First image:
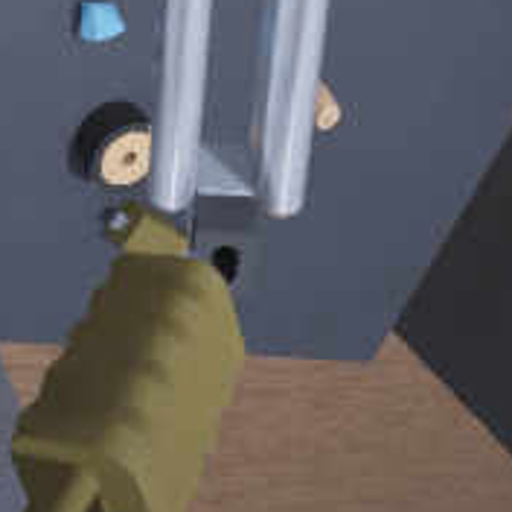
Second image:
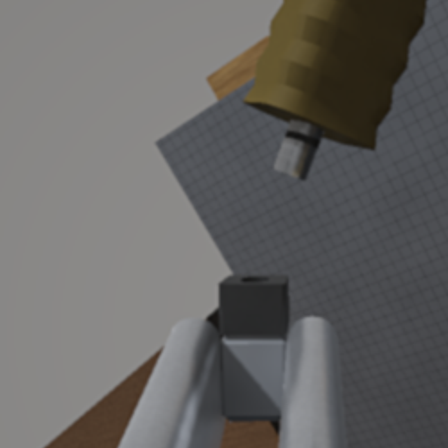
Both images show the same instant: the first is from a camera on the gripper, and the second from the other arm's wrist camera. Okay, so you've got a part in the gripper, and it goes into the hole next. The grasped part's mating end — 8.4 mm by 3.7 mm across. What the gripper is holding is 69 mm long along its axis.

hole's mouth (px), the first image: (224, 265)
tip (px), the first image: (196, 272)
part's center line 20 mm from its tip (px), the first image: (140, 389)
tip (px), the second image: (289, 175)
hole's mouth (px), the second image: (255, 279)
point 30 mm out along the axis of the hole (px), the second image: (251, 102)
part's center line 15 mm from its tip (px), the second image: (325, 75)
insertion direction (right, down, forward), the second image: [0.01, 0.99, 0.17]
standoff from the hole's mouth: 17.2 mm
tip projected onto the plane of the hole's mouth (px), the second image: (290, 290)
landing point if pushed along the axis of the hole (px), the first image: (194, 187)

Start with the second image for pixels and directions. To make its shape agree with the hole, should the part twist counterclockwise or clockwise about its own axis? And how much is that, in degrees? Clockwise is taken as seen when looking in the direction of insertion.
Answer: 20.5° clockwise

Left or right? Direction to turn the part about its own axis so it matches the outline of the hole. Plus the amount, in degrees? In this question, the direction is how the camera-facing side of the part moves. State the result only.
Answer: 20.5° left

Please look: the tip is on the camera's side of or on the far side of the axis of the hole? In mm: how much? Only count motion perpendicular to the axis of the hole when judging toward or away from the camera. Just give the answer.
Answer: 18.2 mm to the camera's side

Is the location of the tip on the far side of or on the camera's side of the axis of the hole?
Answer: camera's side

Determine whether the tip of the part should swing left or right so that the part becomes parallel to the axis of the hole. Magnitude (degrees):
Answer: 21.3° right

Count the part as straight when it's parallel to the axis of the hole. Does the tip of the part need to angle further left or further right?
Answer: Further right

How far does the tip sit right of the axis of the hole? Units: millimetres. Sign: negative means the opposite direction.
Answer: 5.7

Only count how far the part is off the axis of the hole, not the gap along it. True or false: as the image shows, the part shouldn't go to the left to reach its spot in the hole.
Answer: False
